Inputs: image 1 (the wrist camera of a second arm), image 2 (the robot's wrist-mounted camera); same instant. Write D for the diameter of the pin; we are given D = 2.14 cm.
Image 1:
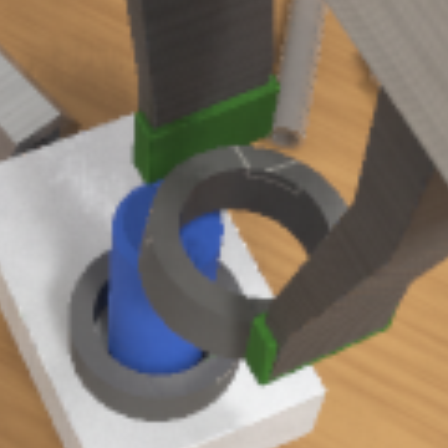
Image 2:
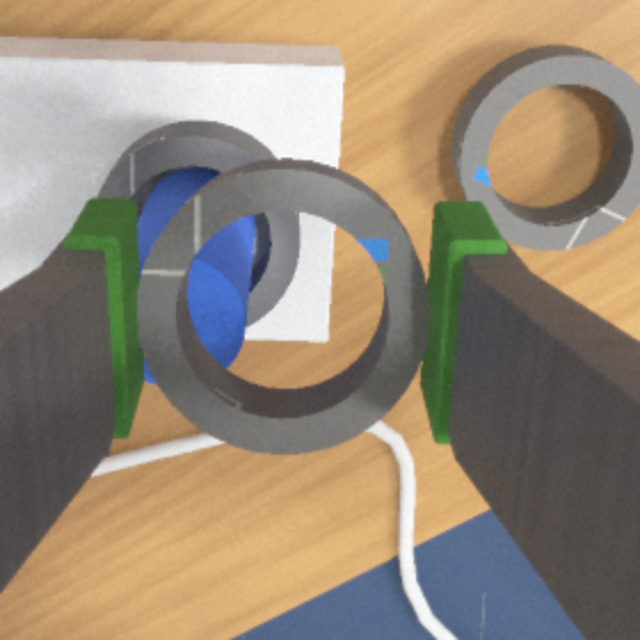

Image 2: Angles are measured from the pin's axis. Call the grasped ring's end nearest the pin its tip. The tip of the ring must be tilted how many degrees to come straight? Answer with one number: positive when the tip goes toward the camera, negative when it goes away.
+8°
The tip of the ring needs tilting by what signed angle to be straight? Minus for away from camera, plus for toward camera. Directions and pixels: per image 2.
+8°
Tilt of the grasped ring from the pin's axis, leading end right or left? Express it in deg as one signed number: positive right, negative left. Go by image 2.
+3
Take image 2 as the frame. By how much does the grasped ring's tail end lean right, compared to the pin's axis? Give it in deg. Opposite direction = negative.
-3
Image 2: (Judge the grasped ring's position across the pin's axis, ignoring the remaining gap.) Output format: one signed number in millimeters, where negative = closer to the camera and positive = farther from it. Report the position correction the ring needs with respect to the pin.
8.7
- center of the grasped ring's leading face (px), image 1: (240, 271)
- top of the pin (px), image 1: (168, 222)
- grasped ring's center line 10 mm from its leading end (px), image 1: (251, 241)
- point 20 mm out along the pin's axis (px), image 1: (173, 167)
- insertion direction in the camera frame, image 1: [0.00, 0.57, 0.82]
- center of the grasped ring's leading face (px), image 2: (285, 295)
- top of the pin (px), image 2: (173, 328)
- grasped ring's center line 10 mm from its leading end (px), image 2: (282, 311)
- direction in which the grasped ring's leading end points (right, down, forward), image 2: [0.07, -0.31, 0.95]
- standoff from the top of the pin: 2.9 mm
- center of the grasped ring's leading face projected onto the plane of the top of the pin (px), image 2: (285, 288)
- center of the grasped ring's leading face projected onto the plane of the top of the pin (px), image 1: (239, 278)
